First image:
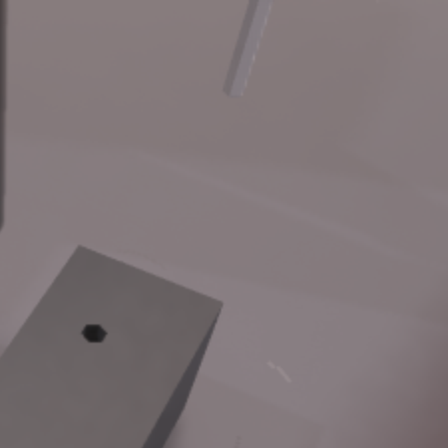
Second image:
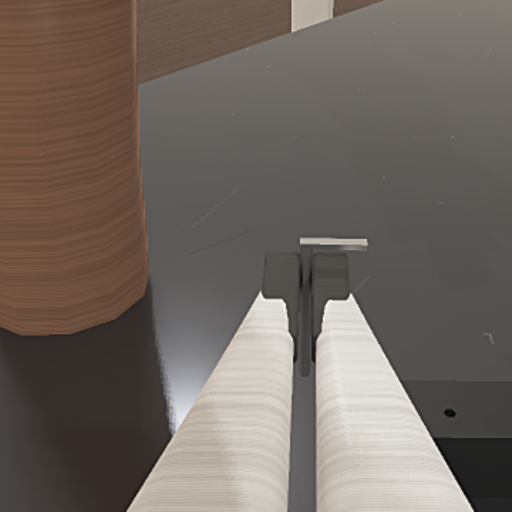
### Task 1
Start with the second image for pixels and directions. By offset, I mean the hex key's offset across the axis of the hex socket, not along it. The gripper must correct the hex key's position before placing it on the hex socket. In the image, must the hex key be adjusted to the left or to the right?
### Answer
To the right
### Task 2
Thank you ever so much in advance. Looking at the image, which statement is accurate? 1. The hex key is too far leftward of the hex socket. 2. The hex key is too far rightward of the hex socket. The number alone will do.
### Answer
1
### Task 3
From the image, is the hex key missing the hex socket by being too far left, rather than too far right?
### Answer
Yes
